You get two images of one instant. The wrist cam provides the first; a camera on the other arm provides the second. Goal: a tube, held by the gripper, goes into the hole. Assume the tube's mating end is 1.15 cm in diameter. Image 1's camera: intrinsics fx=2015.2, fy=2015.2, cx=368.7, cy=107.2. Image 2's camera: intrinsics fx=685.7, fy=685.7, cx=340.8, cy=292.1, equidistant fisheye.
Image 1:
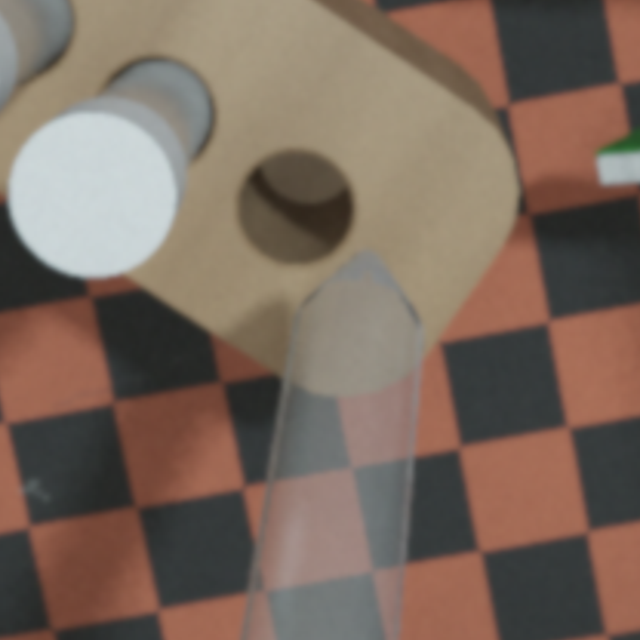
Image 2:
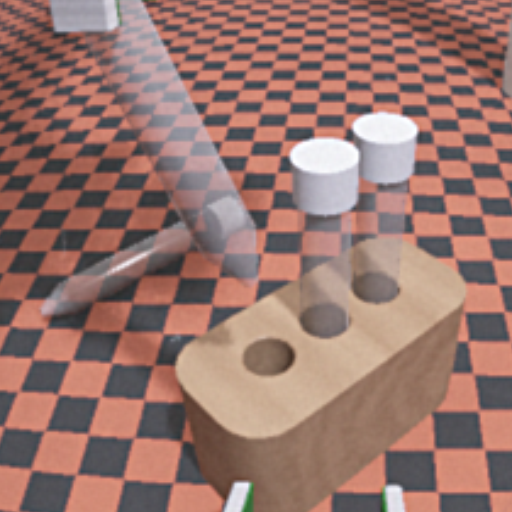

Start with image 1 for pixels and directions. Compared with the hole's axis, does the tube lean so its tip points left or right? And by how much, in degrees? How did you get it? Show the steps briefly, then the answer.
Tip at (367,262)
30 mm back along its center line: (338,485)
If it were straight, that would be at (363,344)
The difference has a component of 24.9 px left
At about 12.66 px/mm, that's 24.9 / 12.66 = 2.0 mm
Its tail end leans asin(2.0 / 30) = 4° that way, so its tip points right
So: 4° right

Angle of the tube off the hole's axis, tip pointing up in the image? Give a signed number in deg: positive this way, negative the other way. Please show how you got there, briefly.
Tip at (367,262)
30 mm back along its center line: (338,485)
If it were straight, that would be at (363,344)
The difference has a component of 150.8 px down in the image
At about 12.27 px/mm, that's 150.8 / 12.27 = 12.3 mm
Its tail end leans asin(12.3 / 30) = 24° that way, so its tip points up in the image
So: +24

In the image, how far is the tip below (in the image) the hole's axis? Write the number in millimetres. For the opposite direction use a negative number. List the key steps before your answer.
Tip at (367,262), hole at (295,209)
Gap along the axis ≈ 29.1 mm
Pushed straight in, it lands at (369,203)
Its miss has a component of 5.7 px up in the image
Scale that way ≈ 9.19 px/mm
Offset = 5.7 / 9.19 = 0.6 mm
So: -0.6
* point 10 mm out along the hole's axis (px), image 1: (291,227)
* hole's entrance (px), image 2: (268,355)
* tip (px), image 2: (251,283)
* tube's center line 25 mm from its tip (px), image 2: (192,174)
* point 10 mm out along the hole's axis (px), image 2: (265,324)
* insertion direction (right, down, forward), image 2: [-0.01, 0.75, 0.66]
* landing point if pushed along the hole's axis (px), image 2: (261,380)
